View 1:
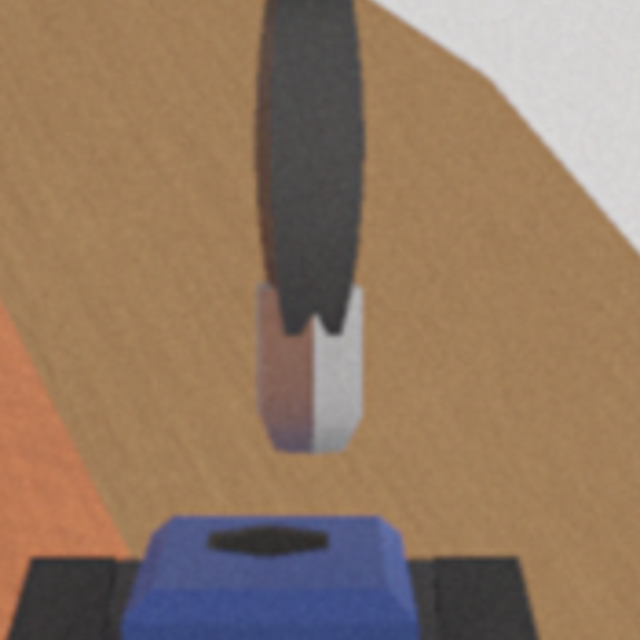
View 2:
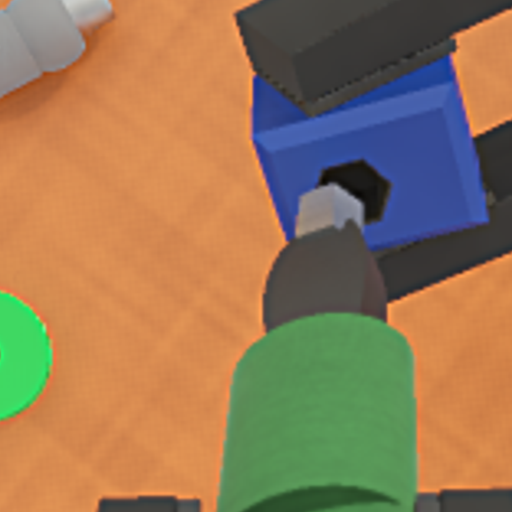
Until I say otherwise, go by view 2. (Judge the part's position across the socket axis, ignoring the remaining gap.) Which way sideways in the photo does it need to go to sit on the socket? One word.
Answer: right
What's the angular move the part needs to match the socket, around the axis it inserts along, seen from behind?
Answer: 7 degrees clockwise
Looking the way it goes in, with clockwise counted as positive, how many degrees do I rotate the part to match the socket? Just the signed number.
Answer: +7
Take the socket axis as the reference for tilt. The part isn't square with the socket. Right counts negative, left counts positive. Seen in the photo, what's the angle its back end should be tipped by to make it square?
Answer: -2°
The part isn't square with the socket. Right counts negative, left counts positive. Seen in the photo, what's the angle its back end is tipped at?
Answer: 2°
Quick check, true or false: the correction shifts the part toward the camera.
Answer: False
